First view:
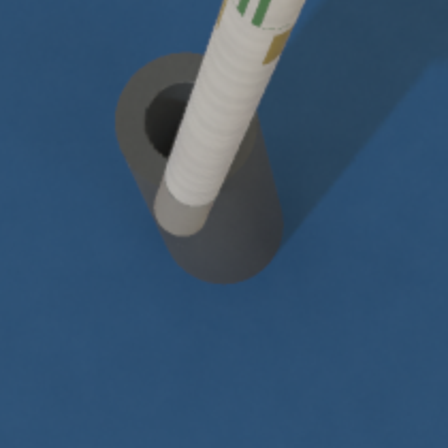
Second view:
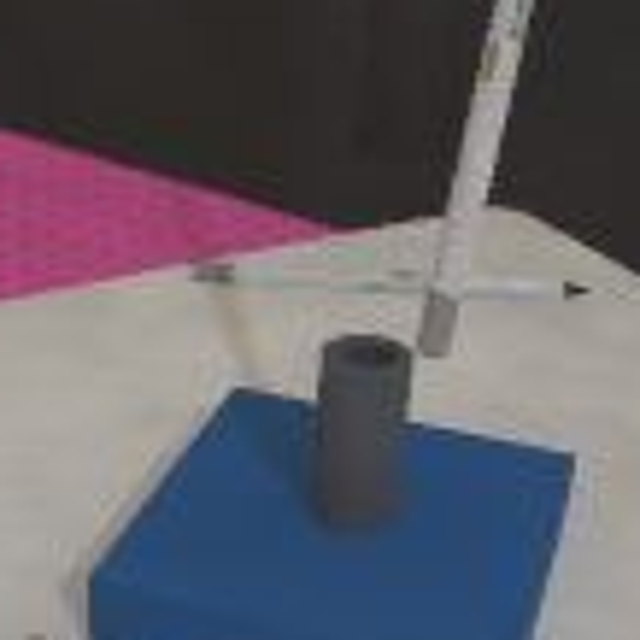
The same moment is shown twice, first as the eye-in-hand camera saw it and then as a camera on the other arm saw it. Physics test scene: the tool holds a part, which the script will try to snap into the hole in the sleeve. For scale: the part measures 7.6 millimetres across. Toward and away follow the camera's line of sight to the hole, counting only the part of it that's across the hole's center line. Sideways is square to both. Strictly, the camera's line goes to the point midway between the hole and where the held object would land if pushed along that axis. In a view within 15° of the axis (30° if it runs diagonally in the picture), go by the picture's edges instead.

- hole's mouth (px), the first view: (186, 122)
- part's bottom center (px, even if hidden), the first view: (179, 212)
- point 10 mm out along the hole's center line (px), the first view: (175, 92)
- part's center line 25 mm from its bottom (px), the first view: (204, 150)
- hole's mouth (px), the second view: (367, 354)
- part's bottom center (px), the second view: (430, 354)
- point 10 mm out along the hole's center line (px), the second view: (370, 314)
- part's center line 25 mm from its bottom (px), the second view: (456, 244)
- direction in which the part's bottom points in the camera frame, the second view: [-0.21, 0.94, 0.27]
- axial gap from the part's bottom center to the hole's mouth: 5 mm
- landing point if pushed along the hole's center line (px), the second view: (428, 373)
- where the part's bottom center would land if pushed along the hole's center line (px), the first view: (184, 223)
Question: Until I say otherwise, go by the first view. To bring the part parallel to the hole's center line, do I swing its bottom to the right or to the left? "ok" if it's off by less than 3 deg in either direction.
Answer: right
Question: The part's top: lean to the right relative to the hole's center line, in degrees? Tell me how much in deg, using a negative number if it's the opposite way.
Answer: 14
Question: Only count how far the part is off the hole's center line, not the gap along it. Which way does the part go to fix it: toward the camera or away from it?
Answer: Away from the camera, 14 mm.
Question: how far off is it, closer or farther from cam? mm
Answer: closer, 14 mm
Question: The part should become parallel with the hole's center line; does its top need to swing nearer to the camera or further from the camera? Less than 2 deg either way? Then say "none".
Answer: further
